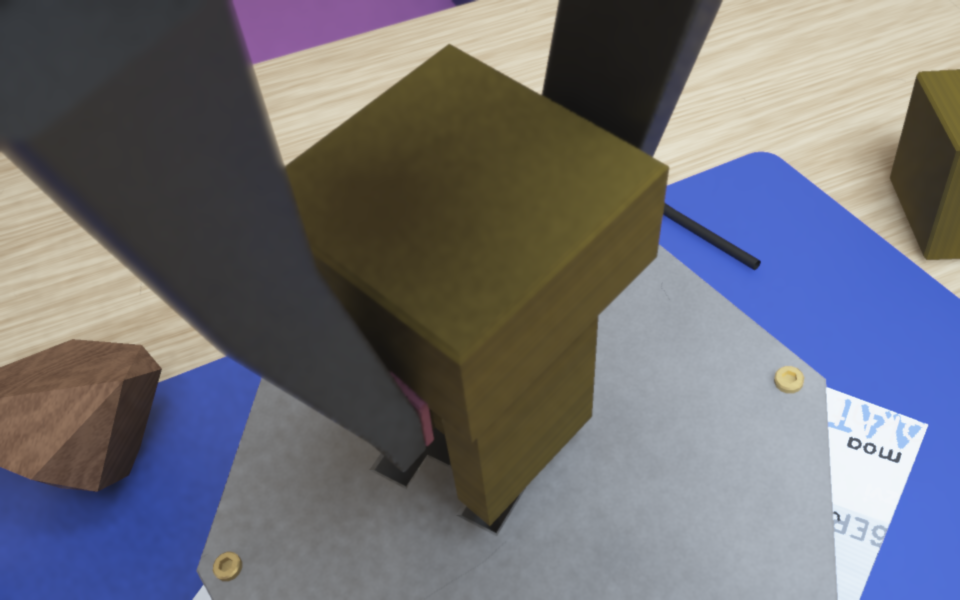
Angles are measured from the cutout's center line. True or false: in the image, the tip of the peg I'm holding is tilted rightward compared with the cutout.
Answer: False

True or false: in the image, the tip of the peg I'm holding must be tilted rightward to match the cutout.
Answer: True

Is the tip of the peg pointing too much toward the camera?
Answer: No

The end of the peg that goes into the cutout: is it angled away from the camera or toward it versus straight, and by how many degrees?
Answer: Away from the camera, 3°

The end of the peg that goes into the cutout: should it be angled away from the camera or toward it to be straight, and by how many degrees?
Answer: Toward the camera, 3°

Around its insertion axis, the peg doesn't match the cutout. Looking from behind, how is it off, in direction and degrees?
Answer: Clockwise by 11°

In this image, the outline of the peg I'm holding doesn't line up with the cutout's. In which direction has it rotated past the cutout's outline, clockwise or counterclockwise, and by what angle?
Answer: Clockwise, 11°.

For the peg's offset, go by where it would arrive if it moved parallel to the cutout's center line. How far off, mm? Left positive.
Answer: -4 mm

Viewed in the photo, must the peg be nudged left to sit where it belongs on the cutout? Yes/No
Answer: Yes

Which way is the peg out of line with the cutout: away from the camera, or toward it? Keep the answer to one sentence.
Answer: It is out of line toward the camera.
